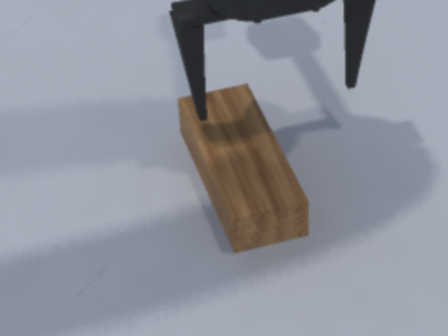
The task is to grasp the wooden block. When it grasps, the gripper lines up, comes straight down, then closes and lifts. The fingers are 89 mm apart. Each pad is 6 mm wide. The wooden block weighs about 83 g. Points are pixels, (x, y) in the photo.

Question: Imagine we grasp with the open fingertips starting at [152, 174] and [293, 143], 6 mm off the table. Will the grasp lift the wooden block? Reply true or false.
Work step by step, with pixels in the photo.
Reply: Way in: clear.
The fingers overlap it by 20 mm from their tips.
Width at the pads: 45 mm
Once gripped, the pads press on it head-on.
Weight: about 83 g
Center of mass: [241, 164], 17 mm horizontally from the middle of where it's gripped
The pads can hold that.
Answer: true
